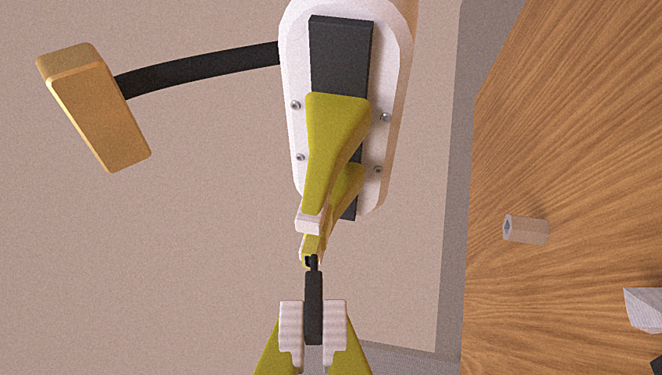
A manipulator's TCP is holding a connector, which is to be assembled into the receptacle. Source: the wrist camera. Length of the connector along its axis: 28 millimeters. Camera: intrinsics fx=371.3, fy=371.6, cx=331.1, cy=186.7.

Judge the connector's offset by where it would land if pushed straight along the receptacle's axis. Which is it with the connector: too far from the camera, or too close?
Too close to the camera, 6 mm.
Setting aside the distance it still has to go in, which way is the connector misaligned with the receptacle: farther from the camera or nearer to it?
Nearer
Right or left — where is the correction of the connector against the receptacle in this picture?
Left
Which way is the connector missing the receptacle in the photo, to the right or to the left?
It's missing it to the right.
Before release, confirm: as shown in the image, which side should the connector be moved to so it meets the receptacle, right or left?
Left
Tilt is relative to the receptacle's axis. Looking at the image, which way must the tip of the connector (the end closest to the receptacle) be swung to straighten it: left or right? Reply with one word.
right
